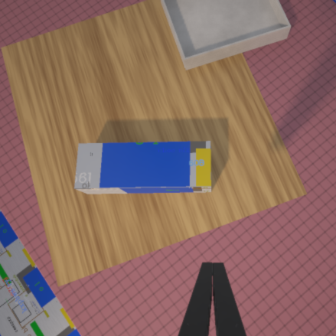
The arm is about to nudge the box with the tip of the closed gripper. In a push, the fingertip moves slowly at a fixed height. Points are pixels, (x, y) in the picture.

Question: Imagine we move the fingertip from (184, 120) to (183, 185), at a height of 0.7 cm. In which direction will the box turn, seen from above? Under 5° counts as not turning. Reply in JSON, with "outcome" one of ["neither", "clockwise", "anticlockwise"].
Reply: {"outcome": "clockwise"}
